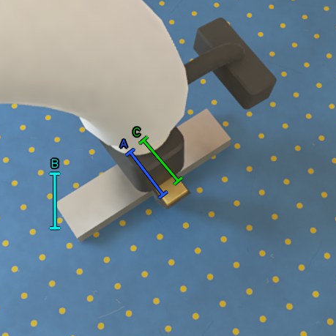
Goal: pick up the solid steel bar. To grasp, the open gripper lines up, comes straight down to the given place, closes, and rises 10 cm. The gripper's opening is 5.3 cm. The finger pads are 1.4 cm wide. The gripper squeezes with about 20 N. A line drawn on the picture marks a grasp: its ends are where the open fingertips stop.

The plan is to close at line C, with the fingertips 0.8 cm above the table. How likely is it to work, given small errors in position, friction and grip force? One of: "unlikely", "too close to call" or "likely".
likely
